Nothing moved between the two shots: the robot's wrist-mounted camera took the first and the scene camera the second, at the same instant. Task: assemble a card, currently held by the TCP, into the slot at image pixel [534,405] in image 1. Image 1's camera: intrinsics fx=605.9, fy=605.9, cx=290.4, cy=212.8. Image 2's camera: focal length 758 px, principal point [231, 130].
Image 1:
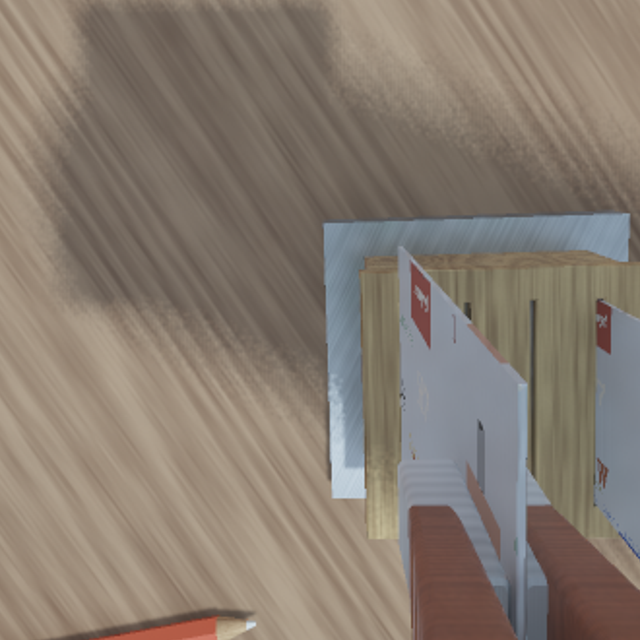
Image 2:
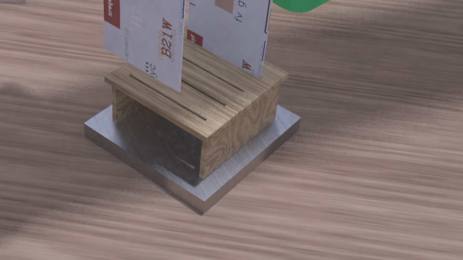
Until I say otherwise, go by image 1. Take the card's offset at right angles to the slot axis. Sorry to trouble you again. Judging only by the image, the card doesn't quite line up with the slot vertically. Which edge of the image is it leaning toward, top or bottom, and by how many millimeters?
Top, 15.4 mm

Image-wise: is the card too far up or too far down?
Too far up

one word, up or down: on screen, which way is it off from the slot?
up

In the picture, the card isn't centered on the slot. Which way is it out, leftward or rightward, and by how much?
Leftward, 35.0 mm
